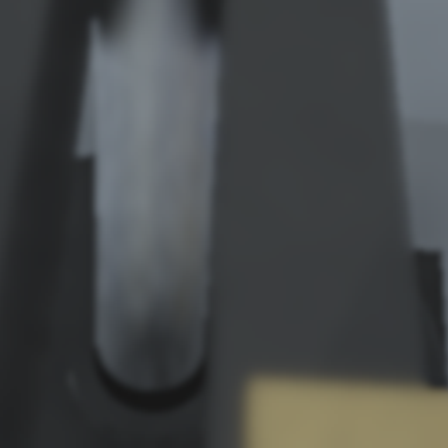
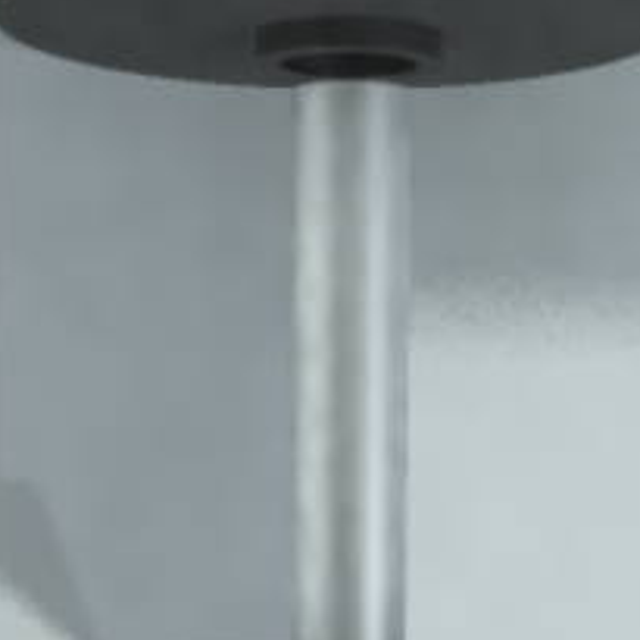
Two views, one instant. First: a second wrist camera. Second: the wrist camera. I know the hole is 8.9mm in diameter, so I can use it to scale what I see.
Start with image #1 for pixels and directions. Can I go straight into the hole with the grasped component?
Yes. It's lined up and straight, so push it straight in.
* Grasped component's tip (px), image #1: [151, 340]
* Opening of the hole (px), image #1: [153, 356]
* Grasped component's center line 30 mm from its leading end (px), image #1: [156, 84]
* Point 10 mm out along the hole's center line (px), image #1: [155, 280]
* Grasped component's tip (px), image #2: [351, 92]
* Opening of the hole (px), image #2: [348, 65]
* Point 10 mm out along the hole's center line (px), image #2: [347, 228]
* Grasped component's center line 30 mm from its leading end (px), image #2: [347, 567]
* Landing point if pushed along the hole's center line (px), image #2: [351, 66]
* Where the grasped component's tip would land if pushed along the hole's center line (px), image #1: [151, 352]
